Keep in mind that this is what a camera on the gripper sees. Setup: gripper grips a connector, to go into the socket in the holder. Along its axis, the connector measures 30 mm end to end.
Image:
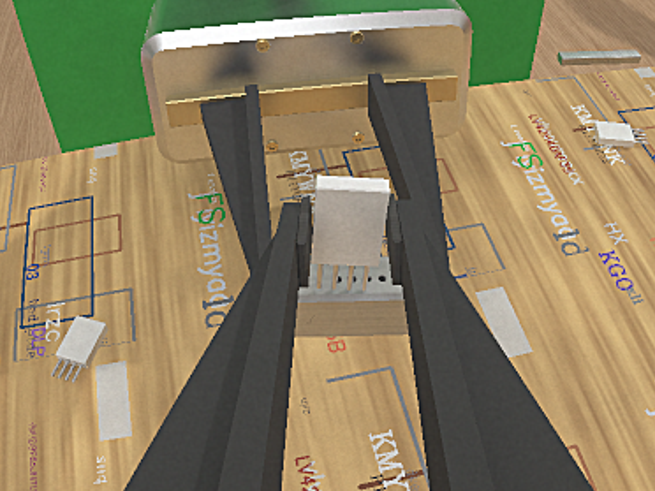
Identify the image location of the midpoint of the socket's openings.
(360, 278)
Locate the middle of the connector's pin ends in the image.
(341, 287)
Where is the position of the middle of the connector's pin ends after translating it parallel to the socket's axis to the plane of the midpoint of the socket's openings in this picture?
(341, 289)
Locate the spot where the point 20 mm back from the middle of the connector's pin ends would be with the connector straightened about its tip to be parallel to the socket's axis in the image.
(339, 230)
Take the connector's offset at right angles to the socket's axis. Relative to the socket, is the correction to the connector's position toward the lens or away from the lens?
Away from the lens
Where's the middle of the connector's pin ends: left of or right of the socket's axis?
left
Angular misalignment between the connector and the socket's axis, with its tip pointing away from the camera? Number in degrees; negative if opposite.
-8
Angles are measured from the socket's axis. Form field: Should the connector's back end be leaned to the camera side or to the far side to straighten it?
The back end should be leaned 8° to the camera side.
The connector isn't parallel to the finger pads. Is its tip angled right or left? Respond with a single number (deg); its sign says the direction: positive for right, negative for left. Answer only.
-6
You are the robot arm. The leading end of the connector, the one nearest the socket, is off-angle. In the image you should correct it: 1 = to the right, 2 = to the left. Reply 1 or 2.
1
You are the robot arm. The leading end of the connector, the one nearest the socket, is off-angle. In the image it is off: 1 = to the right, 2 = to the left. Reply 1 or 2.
2
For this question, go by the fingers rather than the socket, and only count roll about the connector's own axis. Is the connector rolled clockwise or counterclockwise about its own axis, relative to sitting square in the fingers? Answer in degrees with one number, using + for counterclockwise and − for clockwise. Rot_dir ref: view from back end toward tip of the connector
0
